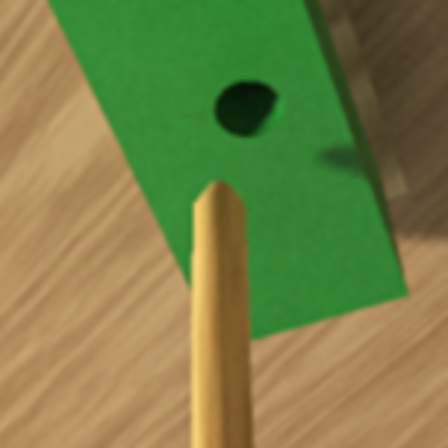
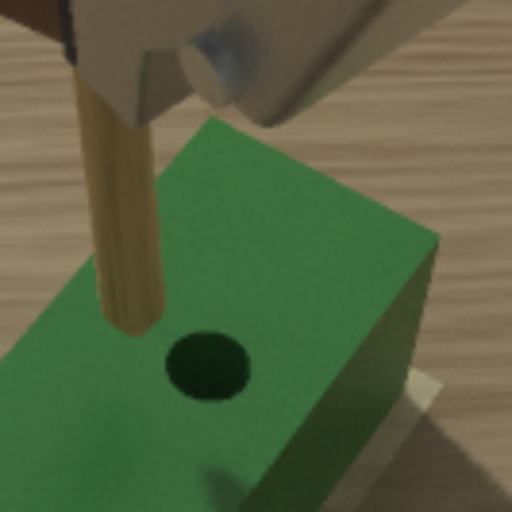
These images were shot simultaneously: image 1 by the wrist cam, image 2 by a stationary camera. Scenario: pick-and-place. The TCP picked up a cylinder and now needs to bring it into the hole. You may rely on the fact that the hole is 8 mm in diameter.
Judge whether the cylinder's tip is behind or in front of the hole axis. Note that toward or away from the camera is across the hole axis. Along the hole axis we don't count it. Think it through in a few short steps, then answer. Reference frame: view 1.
View 1: tip at x=219, y=188, hole at x=248, y=109
View 2: tip at x=135, y=325, hole at x=208, y=366
Let g be the gap along the axis, d the offset away from view 1's camera, and s the offset to the right in view 1
s ≈ -4.0 mm
In view 1 it looks 8.7 mm out along the axis: 0.53 g + 0.85 d + 0.02 s = 8.7
In view 2 it looks 2.7 mm out along the axis: 0.59 g - 0.6 d - 0.53 s = 2.7
Solving: g = 7.0 mm, d = 5.9 mm
=> behind

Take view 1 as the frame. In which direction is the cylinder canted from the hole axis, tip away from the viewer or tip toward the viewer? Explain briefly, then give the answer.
Tip at x=219, y=188
30 mm back along its center line: x=222, y=394
If it were straight, that would be at x=230, y=368
The difference has a component of 27.7 px away from the viewer
At about 7.41 px/mm, that's 27.7 / 7.41 = 3.7 mm
Its back end leans asin(3.7 / 30) = 7° that way, so its tip points toward the viewer
=> toward

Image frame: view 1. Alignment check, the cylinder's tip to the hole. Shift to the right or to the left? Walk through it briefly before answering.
Tip at x=219, y=188, hole at x=248, y=109
Gap along the axis ≈ 7.1 mm
Pushed straight in, it lands at x=217, y=154
Its miss has a component of 34.1 px to the left
Scale that way ≈ 8.51 px/mm
Offset = 34.1 / 8.51 = 4.0 mm
=> right
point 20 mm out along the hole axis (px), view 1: x=258, y=211
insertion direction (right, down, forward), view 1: [-0.03, -0.60, 0.80]
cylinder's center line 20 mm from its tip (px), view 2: x=121, y=191
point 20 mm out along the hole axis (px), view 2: x=226, y=228
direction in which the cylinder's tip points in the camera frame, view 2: [0.05, 0.59, 0.80]
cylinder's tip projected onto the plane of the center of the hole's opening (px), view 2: x=131, y=371

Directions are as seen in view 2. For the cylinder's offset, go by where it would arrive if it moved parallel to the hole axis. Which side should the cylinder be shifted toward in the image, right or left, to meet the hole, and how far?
Right, 7.0 mm

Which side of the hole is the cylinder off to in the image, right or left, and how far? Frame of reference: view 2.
Left, 7.0 mm
